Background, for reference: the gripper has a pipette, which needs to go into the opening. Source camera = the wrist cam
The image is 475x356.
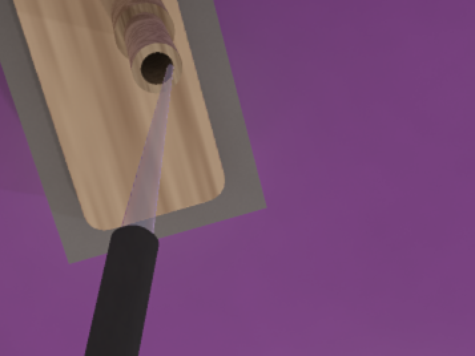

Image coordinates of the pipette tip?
(170, 66)

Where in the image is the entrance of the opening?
(157, 68)

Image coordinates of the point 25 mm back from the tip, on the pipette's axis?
(149, 169)

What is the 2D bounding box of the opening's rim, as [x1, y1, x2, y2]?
[140, 52, 173, 84]

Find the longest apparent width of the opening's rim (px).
34 px

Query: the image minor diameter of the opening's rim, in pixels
32 px

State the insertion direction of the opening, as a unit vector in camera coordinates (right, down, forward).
[0.07, -0.38, 0.92]

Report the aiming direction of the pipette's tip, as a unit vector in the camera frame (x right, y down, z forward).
[0.23, -0.78, 0.58]

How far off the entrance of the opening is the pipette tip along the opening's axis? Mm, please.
Hard to tell from nearly end-on: roughly 0 to 16 mm. A look from the side would settle it.

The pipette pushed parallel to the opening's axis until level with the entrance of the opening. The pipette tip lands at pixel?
(166, 56)

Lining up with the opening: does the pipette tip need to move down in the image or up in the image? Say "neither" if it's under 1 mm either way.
Down

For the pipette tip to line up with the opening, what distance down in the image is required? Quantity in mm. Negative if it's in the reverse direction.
2

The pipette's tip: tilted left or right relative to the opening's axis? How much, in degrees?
Right, 10°

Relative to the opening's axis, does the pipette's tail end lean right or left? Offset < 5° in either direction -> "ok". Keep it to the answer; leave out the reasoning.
Left

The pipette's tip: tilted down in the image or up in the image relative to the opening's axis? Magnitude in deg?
Up, 30°

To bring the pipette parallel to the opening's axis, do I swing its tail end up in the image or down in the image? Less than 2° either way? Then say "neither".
Up
